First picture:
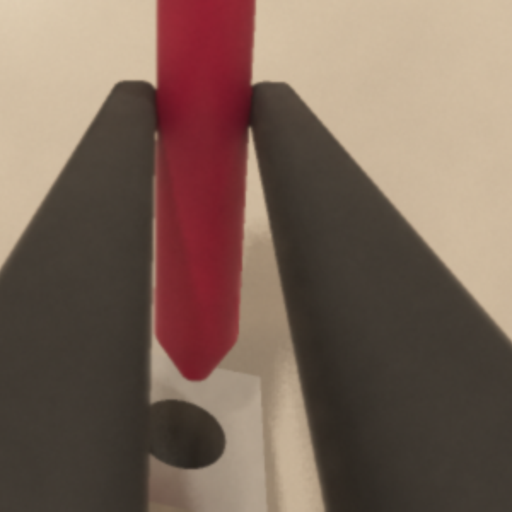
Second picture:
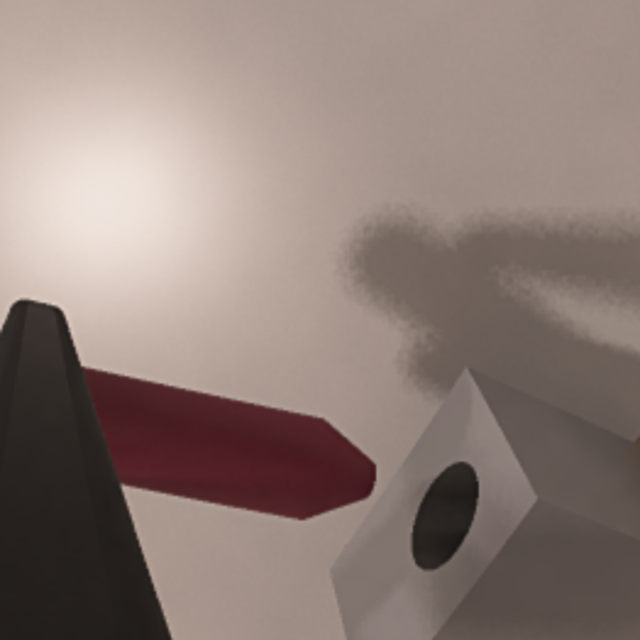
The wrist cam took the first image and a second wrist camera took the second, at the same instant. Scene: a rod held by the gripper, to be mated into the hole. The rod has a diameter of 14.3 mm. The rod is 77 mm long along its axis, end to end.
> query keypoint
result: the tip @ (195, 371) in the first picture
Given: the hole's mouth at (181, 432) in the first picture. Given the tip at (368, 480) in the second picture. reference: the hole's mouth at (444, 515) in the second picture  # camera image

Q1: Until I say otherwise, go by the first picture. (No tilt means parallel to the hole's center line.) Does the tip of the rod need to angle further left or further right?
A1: Further left
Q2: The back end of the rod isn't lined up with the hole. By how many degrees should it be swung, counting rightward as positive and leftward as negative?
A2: +11°
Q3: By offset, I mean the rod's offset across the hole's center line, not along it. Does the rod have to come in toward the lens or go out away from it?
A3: in
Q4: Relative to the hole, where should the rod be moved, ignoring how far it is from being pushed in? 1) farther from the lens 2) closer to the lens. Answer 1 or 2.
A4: 2
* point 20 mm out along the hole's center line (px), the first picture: (206, 344)
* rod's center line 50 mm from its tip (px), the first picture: (203, 109)
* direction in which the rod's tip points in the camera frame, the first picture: [-0.01, 0.92, 0.40]
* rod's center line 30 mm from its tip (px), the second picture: (160, 438)
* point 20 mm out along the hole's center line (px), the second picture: (324, 468)
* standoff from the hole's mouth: 1.22 cm
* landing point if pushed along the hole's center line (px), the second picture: (439, 508)
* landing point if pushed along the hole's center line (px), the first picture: (180, 423)
